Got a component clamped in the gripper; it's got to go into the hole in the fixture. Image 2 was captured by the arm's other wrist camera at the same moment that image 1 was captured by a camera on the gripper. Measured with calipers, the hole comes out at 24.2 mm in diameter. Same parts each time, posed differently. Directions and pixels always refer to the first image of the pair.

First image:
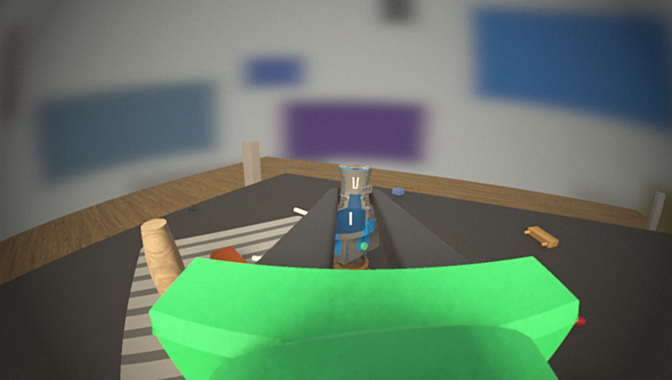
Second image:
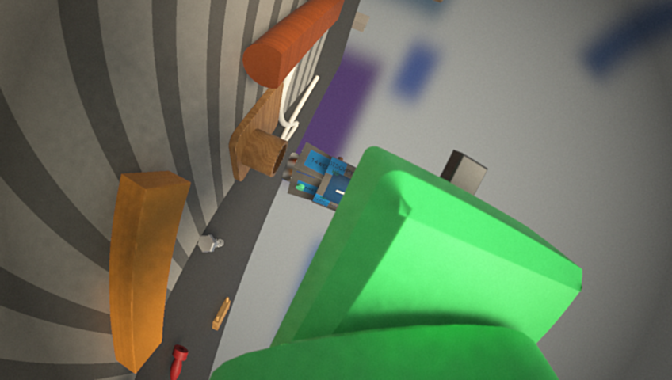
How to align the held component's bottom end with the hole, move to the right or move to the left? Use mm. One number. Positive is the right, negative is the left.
-0.7

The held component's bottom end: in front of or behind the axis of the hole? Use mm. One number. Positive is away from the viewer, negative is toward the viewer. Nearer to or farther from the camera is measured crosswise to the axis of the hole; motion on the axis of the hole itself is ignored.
-5.8

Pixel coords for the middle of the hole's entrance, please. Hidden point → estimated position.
[351, 260]

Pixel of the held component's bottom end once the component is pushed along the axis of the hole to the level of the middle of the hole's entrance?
[352, 264]

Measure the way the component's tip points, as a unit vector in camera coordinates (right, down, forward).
[-0.01, 0.96, 0.29]

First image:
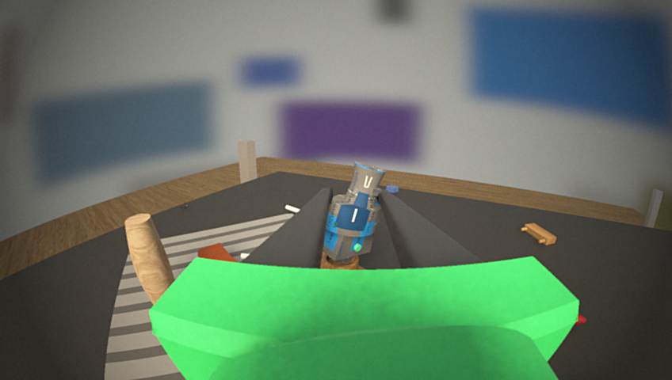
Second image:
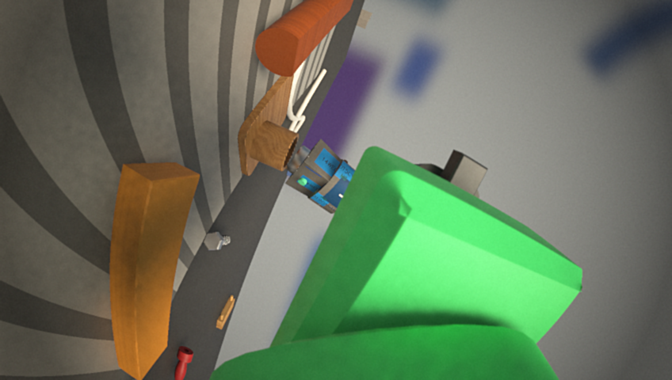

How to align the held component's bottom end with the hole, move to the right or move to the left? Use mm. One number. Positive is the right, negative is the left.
-0.8

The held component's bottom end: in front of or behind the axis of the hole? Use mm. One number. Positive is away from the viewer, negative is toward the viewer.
-3.6

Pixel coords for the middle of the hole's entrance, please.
[340, 257]

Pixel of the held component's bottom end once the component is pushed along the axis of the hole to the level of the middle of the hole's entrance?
[341, 259]

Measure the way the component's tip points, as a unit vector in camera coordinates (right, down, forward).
[-0.27, 0.94, 0.22]

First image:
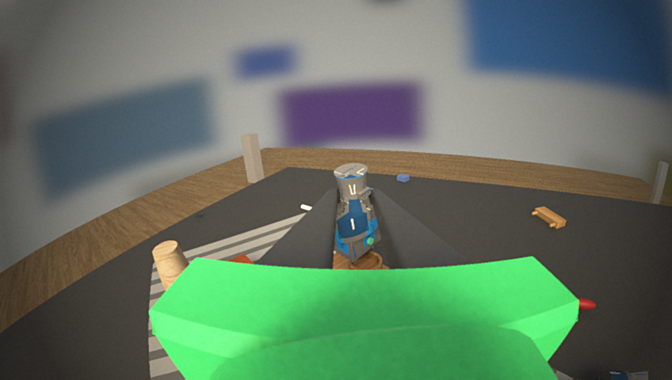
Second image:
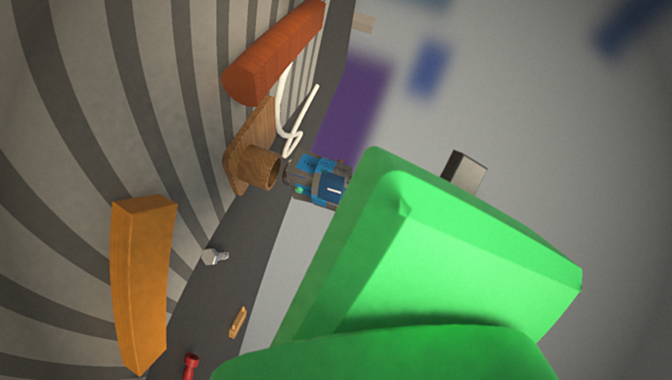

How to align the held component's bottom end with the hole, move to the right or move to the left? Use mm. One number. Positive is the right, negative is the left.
3.2

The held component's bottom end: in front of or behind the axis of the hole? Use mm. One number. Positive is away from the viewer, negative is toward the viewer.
5.8

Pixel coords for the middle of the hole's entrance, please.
[365, 260]

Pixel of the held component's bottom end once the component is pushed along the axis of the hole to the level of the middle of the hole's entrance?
[361, 256]

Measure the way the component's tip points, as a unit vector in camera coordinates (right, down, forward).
[0.14, 0.86, 0.49]

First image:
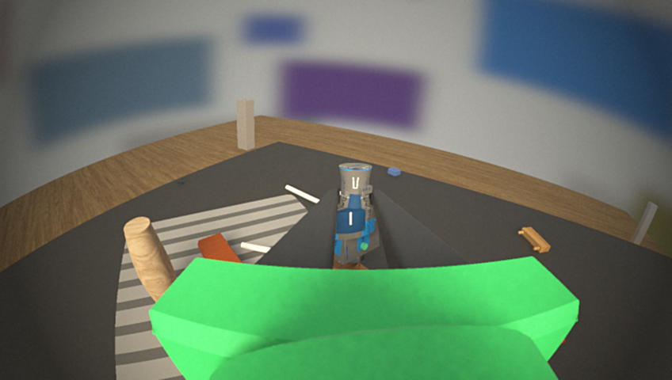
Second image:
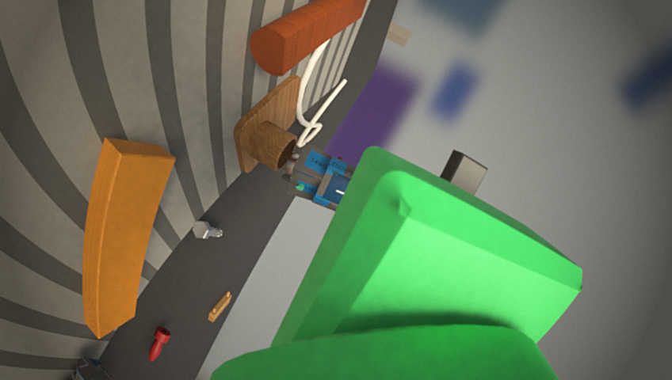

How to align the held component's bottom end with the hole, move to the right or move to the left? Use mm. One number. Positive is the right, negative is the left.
-7.2

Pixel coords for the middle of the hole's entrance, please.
[343, 259]

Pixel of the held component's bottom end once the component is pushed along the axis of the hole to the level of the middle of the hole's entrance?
[351, 260]

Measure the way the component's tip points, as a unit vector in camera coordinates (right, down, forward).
[-0.01, 0.96, 0.29]

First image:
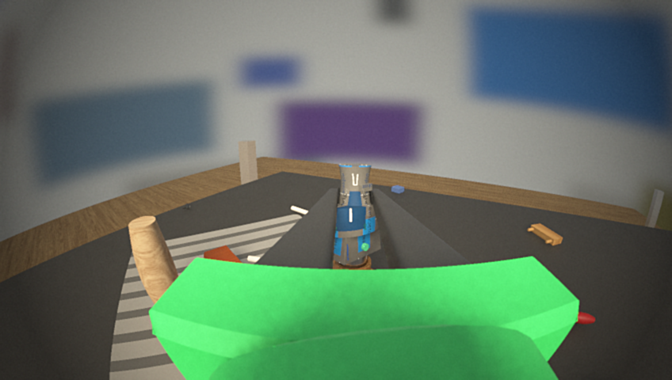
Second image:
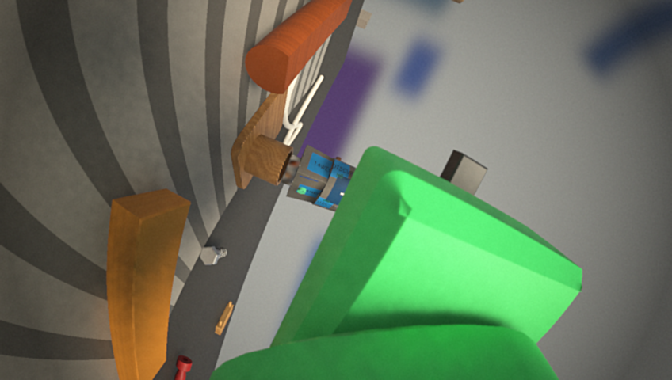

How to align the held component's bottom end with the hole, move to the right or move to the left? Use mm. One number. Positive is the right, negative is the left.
-0.2

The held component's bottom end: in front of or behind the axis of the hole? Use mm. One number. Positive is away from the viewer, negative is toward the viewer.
-2.2

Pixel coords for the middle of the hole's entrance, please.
[353, 260]

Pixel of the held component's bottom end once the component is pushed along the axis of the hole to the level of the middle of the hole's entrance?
[353, 261]

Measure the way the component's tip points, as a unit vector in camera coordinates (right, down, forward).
[0.00, 0.99, 0.16]

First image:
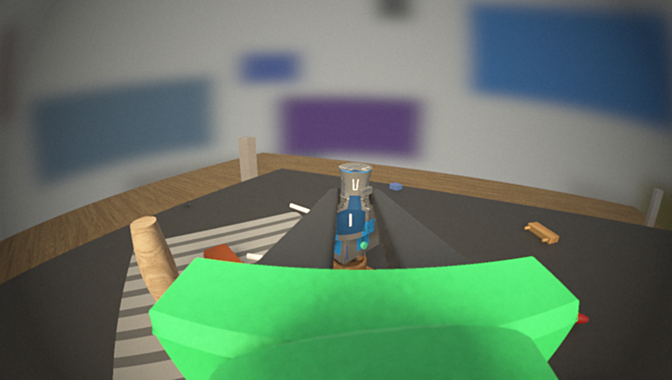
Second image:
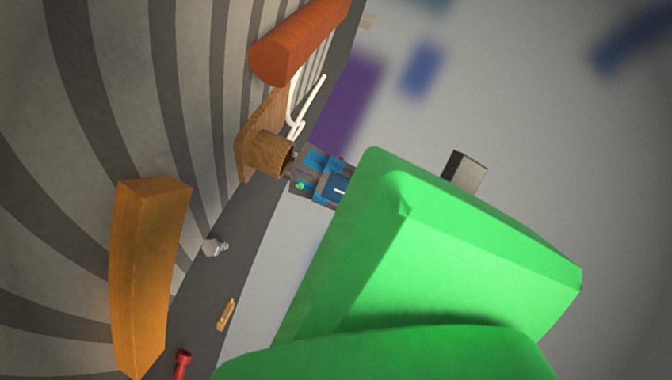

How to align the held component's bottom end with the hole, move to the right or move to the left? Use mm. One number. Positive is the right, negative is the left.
-2.9

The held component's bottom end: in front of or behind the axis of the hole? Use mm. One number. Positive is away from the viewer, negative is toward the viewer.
3.3

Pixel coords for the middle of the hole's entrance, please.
[348, 258]

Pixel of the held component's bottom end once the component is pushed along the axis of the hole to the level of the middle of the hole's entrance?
[352, 256]

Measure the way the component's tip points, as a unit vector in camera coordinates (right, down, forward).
[-0.01, 0.94, 0.35]
